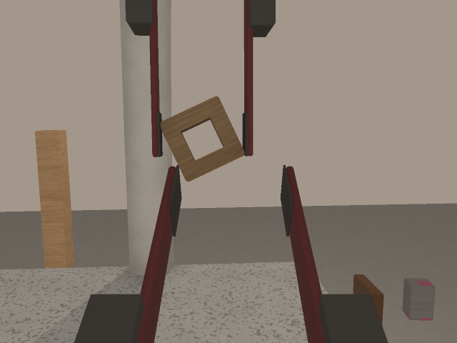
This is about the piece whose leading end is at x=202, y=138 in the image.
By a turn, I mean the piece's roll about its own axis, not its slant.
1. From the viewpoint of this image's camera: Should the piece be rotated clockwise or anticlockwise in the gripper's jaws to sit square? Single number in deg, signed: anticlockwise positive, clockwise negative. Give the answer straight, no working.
-25

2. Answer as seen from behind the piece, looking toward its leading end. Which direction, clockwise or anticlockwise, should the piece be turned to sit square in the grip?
Anticlockwise

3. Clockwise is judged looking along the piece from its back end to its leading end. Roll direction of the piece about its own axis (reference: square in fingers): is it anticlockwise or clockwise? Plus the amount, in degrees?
25 deg clockwise
